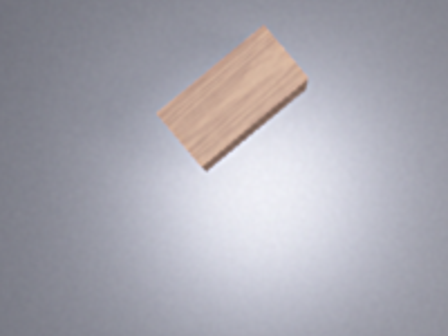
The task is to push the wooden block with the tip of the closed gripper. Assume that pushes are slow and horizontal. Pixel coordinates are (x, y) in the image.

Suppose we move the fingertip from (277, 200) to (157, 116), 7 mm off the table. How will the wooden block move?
It slides, and turns clockwise by about 45° (seen from above).
